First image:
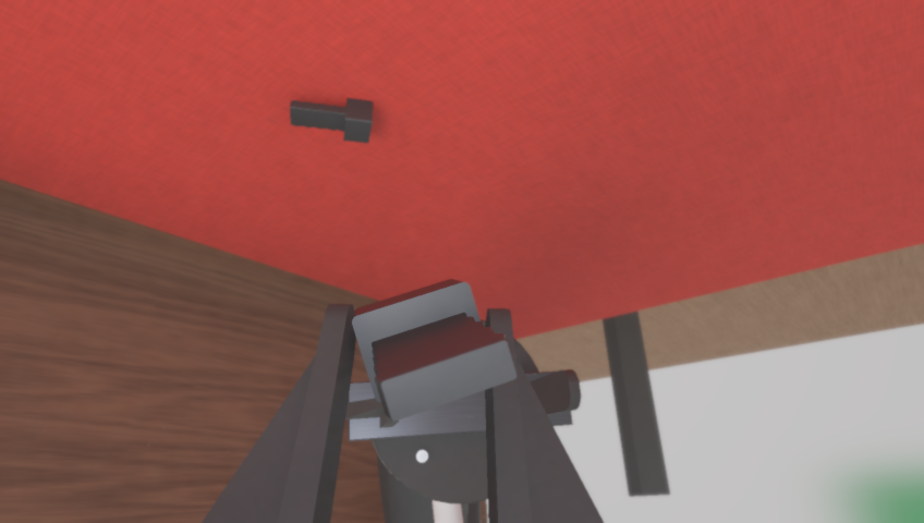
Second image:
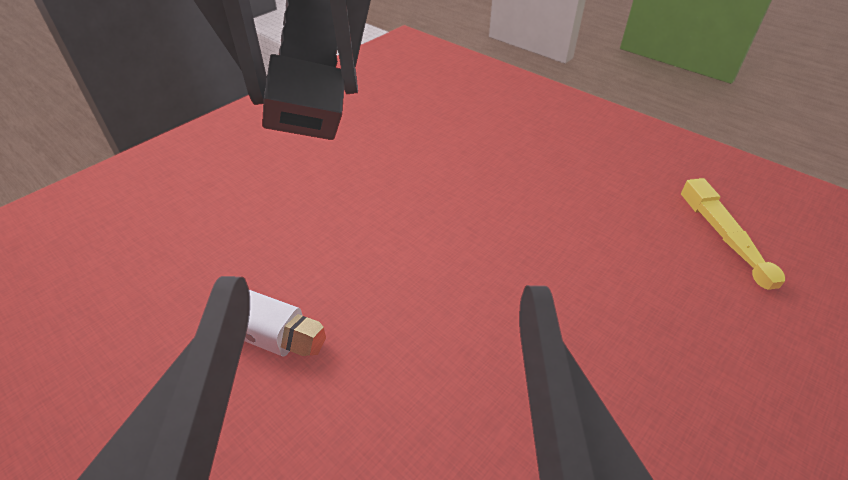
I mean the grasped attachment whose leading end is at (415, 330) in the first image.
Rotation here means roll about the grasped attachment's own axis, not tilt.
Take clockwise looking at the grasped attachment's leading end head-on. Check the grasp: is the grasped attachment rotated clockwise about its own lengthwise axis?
Yes

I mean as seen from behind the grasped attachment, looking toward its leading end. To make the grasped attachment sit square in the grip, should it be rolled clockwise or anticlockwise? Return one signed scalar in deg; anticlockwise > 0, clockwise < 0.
-19

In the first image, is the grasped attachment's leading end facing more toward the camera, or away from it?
Away
